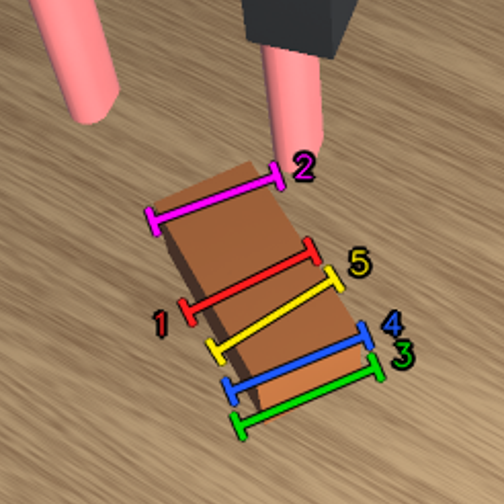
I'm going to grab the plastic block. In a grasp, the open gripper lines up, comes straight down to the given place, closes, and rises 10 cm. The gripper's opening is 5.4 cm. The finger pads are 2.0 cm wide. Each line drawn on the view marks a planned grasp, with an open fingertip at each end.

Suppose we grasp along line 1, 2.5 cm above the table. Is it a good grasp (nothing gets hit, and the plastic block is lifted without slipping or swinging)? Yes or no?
Yes
